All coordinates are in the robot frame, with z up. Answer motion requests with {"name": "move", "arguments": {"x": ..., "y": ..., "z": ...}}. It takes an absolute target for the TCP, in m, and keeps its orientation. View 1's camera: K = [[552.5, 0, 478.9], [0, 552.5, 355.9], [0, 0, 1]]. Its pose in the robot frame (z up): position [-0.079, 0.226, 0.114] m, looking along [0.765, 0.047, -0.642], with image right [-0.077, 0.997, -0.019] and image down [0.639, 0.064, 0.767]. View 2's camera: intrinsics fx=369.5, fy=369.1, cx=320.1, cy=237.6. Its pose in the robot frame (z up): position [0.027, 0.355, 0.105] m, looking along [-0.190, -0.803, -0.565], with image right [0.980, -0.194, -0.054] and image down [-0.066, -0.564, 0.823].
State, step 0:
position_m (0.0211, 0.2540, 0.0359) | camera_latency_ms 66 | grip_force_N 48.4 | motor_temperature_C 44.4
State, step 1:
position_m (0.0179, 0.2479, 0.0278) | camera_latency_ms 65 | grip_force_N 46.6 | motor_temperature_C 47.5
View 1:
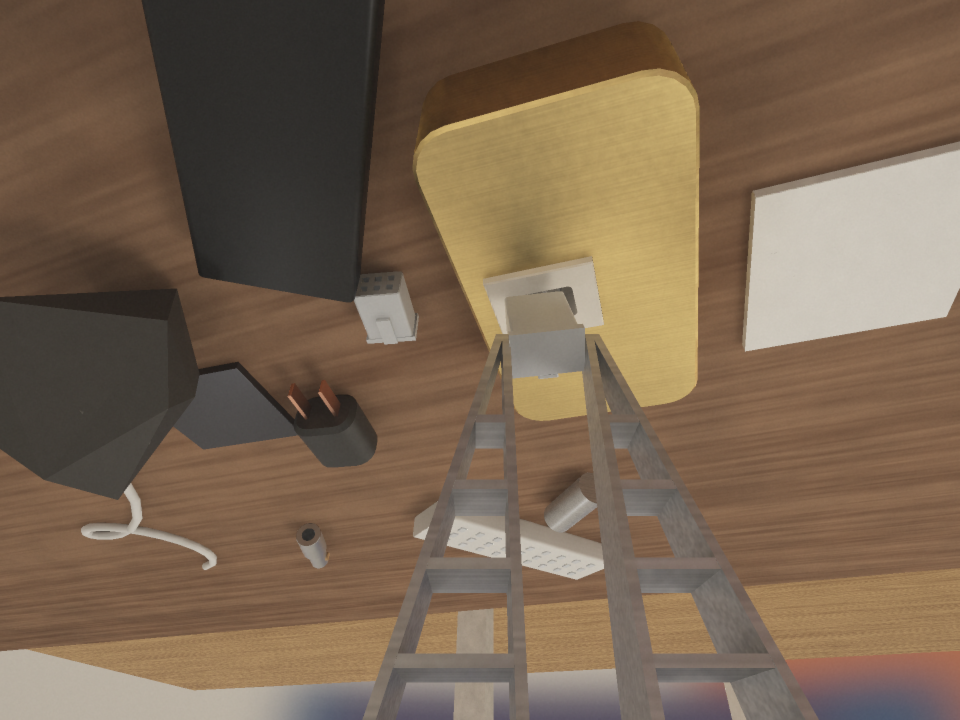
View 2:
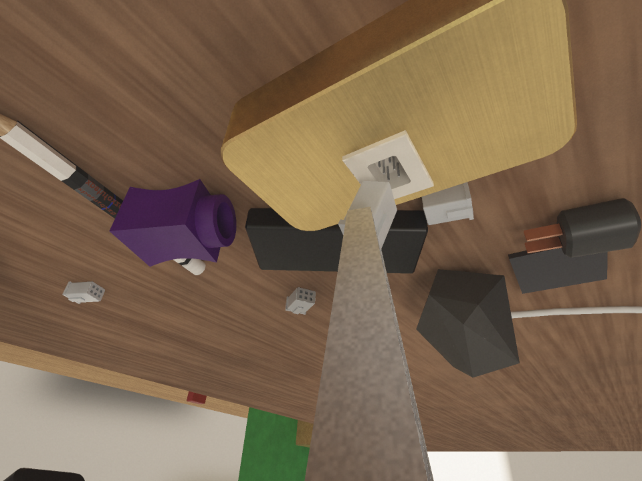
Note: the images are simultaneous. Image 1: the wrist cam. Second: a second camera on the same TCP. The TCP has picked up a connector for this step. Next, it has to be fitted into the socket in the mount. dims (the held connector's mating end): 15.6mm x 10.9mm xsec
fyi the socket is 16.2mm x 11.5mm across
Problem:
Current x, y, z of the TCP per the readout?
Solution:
(0.0179, 0.2479, 0.0278)

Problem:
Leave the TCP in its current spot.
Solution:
{"name": "move", "arguments": {"x": 0.0179, "y": 0.2479, "z": 0.0278}}

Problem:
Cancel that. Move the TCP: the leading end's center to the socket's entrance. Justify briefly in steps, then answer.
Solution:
Now at (0.0179, 0.2479, 0.0278)
Move by (0.0040, 0.0040, -0.0068)
x: 0.0179 + 0.0040 = 0.0219
y: 0.2479 + 0.0040 = 0.2519
z: 0.0278 - 0.0068 = 0.0210
Final answer: {"name": "move", "arguments": {"x": 0.0219, "y": 0.2519, "z": 0.0210}}

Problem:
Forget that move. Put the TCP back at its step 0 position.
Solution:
{"name": "move", "arguments": {"x": 0.0211, "y": 0.2540, "z": 0.0359}}
